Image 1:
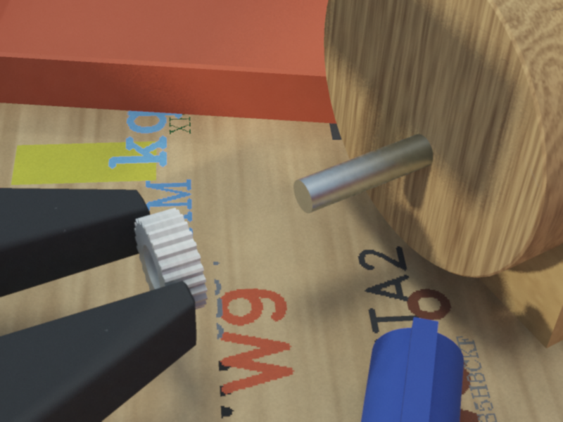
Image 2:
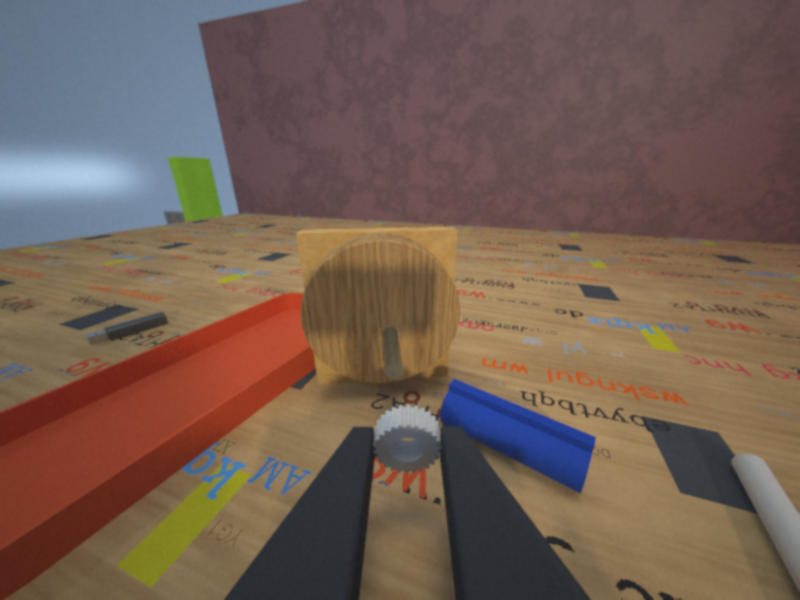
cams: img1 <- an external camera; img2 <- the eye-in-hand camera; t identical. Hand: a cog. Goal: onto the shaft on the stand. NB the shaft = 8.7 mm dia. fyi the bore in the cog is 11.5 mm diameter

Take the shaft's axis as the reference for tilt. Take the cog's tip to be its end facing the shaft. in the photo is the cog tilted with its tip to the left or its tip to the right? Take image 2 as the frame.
right
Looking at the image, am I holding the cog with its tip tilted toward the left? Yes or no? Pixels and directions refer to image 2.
No
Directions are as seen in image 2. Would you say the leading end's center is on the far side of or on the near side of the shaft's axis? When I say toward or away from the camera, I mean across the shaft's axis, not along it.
Far side
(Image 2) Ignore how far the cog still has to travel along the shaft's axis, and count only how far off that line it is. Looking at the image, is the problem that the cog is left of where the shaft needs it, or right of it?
It's right of it.
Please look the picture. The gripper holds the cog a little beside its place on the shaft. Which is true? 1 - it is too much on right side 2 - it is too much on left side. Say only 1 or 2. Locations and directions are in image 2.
1
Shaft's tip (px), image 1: [302, 196]
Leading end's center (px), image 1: [188, 257]
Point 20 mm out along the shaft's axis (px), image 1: [230, 224]
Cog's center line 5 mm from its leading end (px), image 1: [167, 263]
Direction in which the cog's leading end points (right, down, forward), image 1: [0.91, -0.27, 0.32]
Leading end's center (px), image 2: [407, 429]
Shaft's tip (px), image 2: [394, 371]
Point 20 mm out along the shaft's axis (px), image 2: [397, 401]
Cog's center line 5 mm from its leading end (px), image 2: [407, 440]
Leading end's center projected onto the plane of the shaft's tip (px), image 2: [400, 375]
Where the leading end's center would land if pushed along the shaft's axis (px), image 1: [308, 210]
